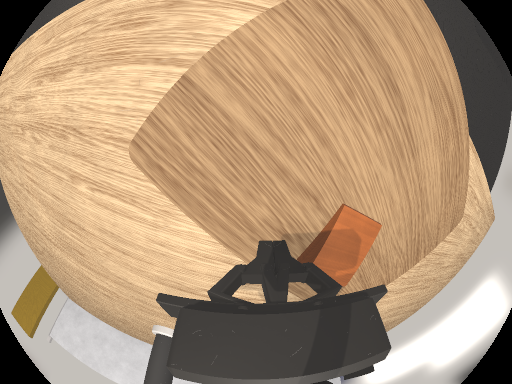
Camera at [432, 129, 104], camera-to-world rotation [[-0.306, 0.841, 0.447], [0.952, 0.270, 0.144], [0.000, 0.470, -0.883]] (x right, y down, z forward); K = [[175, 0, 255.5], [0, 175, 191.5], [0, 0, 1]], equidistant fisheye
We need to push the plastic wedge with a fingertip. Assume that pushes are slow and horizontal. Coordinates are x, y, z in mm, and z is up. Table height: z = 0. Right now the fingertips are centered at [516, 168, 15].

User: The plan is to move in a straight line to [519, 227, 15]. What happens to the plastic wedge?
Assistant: It slides along with almost no turn.
